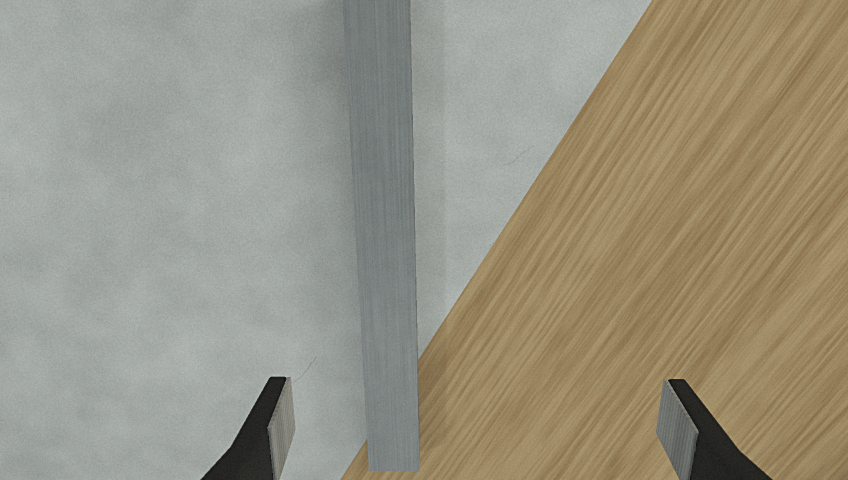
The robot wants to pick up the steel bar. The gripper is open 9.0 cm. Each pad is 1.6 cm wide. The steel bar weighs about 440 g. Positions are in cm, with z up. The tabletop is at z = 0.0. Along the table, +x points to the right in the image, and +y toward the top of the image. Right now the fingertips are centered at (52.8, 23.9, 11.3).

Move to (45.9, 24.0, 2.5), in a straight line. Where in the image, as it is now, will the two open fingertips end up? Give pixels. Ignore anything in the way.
(158, 261) and (398, 262)

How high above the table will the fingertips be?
2.5 cm

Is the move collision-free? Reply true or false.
true
